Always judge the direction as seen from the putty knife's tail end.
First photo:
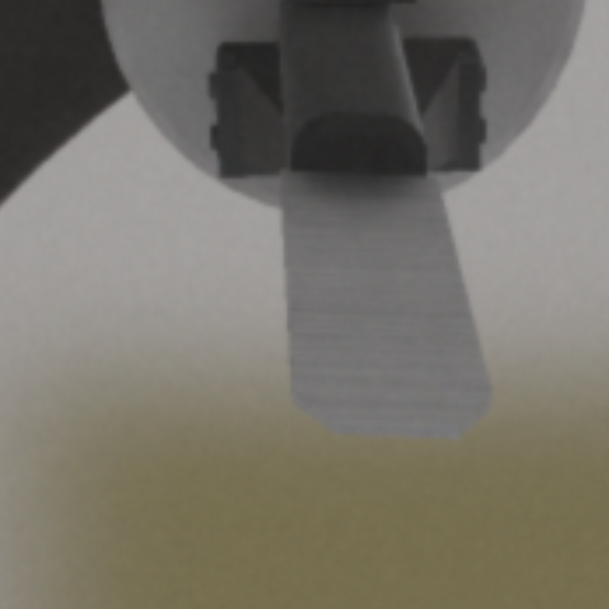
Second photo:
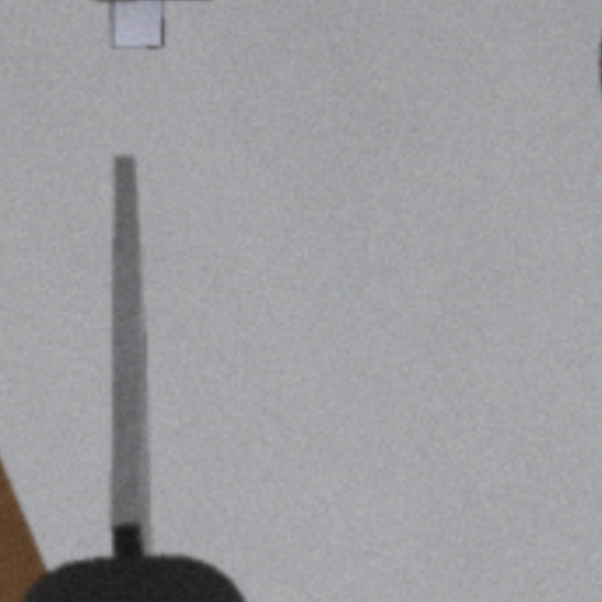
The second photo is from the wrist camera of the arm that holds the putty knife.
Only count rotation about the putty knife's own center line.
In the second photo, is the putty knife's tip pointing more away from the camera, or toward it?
away

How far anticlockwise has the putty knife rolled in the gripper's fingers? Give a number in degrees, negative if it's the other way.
+4.2

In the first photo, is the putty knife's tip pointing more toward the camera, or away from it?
toward

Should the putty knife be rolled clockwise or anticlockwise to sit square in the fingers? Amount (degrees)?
clockwise, 4.2 deg
